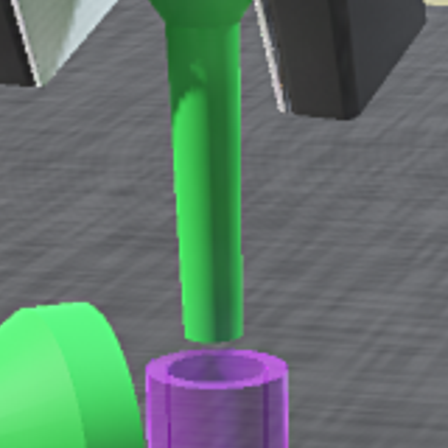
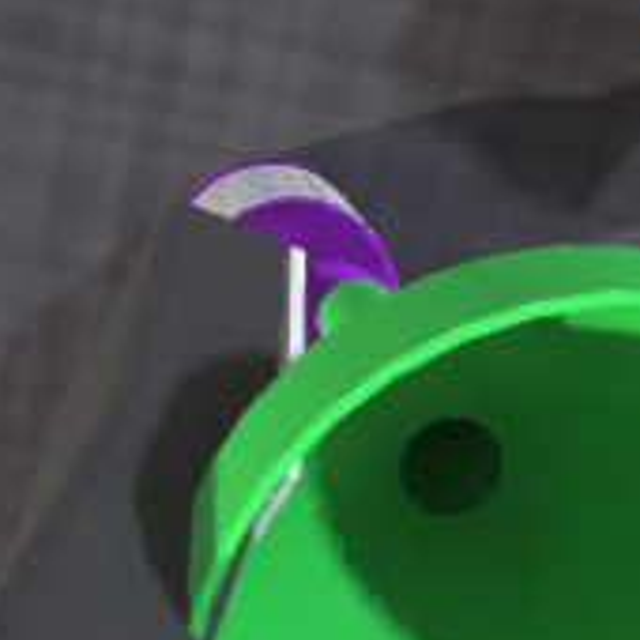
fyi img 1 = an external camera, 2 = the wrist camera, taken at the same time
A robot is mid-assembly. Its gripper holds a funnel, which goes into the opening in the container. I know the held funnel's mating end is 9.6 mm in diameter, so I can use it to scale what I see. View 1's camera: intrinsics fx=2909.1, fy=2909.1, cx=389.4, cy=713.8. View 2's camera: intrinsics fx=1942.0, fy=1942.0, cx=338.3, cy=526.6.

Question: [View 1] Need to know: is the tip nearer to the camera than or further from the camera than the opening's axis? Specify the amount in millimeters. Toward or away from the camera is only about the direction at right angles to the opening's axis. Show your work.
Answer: View 1: tip at (213, 334), opening at (216, 368)
View 2: tip at (357, 318), opening at (367, 428)
Let g be the gap along the axis, d the offset away from view 1's camera, and s the offset to the right in view 1
s ≈ -0.3 mm
In view 1 it looks 4.4 mm out along the axis: 0.96 g + 0.28 d = 4.4
In view 2 it looks -9.4 mm out along the axis: 0.37 g - 0.84 d + 0.39 s = -9.4
Solving: g = 1.2 mm, d = 11.6 mm
Answer: further, 11.6 mm
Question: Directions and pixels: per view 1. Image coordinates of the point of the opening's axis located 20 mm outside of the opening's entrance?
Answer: (213, 216)
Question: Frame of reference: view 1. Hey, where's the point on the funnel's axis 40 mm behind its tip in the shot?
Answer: (202, 32)
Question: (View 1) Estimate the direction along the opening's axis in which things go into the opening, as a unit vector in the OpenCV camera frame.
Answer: [0.00, 0.92, 0.39]
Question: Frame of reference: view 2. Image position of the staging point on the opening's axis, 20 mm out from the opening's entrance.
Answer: (410, 500)
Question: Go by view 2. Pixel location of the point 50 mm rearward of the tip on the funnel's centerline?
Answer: (477, 508)
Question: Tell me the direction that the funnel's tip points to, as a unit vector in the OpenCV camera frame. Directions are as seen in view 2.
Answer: [-0.16, -0.37, 0.91]
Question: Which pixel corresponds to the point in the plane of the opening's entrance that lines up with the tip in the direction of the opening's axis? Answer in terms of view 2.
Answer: (355, 314)
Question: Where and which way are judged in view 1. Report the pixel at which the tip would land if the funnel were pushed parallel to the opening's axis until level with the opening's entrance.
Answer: (213, 343)
